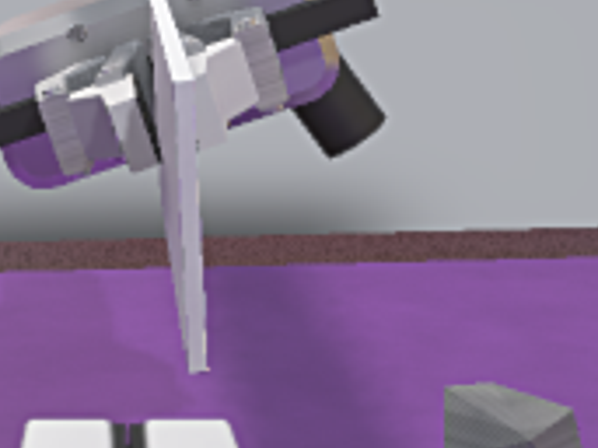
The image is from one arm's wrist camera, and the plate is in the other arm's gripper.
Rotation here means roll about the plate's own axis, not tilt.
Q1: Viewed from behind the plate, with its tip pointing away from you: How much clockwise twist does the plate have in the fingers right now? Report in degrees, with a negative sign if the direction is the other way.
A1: -16
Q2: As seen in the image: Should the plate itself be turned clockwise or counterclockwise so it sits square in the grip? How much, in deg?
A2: 16° counterclockwise
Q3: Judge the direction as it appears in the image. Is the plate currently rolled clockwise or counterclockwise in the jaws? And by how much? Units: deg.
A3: 16° clockwise
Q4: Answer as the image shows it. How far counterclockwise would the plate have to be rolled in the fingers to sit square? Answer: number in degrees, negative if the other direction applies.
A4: +16
